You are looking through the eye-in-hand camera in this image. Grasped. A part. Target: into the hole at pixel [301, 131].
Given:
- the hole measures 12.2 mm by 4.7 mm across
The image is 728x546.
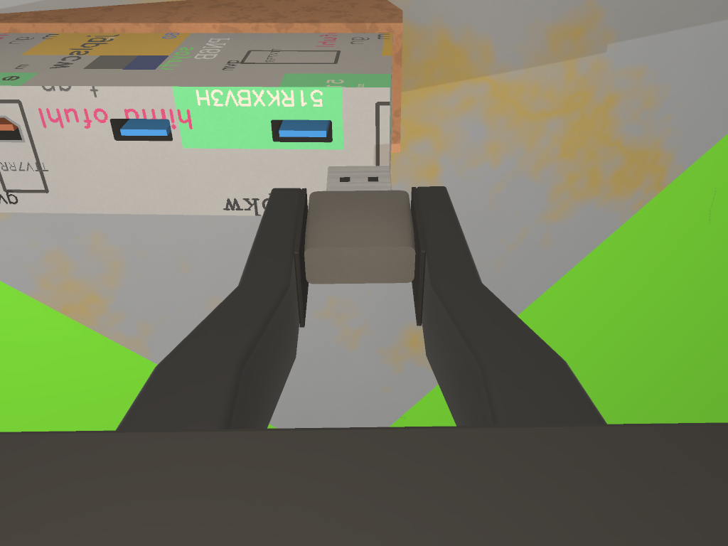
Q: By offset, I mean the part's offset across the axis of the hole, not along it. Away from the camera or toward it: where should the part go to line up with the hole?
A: Toward it
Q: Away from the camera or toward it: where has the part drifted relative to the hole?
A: Away from it
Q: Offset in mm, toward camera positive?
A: -3.0 mm
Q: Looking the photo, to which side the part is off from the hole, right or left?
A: Right
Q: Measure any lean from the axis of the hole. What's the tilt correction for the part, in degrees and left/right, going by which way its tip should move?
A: 4° right
